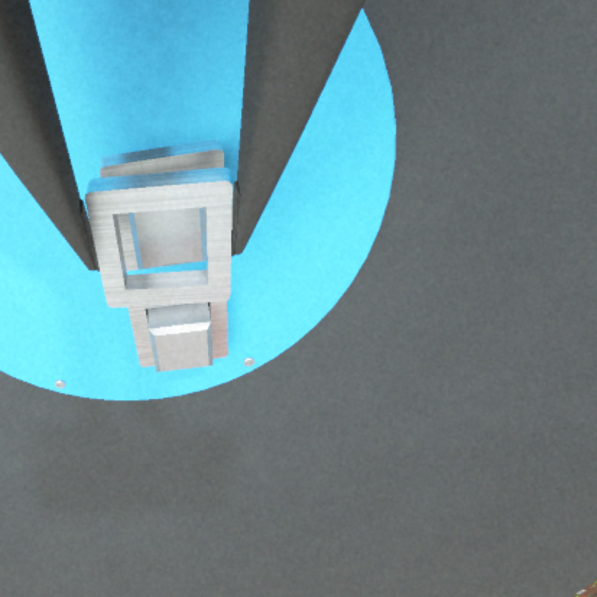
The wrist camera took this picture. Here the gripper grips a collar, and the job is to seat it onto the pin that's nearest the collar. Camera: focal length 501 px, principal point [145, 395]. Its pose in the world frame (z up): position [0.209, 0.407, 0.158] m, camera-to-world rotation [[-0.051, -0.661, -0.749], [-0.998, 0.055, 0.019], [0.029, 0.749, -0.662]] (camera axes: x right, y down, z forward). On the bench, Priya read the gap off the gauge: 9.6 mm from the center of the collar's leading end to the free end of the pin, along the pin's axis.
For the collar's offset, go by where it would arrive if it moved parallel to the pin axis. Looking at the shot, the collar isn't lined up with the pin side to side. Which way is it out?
Left
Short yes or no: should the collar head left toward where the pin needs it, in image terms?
No
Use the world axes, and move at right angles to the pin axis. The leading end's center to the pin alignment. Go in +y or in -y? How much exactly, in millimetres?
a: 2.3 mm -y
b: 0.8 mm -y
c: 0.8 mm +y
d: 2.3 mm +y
a
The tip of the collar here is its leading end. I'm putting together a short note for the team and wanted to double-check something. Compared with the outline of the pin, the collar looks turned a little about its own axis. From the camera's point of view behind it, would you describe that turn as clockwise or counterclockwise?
Clockwise
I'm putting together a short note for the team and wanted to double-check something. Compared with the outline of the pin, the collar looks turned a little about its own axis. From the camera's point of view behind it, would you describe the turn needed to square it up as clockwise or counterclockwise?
Counterclockwise
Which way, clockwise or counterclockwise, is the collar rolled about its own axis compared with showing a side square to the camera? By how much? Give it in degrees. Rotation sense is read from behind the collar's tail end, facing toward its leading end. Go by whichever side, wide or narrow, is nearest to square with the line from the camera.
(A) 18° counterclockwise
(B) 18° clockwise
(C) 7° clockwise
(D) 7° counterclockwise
D
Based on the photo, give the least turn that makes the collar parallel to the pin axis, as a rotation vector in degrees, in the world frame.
[4, 1, 0]
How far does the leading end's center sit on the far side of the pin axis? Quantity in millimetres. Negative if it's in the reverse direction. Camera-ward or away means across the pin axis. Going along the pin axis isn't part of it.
-6.3
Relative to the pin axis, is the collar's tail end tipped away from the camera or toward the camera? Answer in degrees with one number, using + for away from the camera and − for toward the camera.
0
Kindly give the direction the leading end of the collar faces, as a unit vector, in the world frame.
[0.01, -0.08, -1.00]
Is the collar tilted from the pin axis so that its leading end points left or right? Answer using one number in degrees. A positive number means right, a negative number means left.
4
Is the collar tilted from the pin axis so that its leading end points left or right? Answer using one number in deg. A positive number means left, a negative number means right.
-4
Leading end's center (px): [163, 236]
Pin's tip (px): [169, 237]
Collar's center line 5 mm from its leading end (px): [163, 245]
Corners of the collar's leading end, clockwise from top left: [87, 178], [230, 166], [228, 285], [110, 292]
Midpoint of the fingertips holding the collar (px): [164, 258]
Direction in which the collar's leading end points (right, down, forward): [0.05, -0.76, 0.65]
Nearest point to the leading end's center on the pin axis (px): [171, 253]
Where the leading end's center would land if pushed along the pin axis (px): [162, 220]
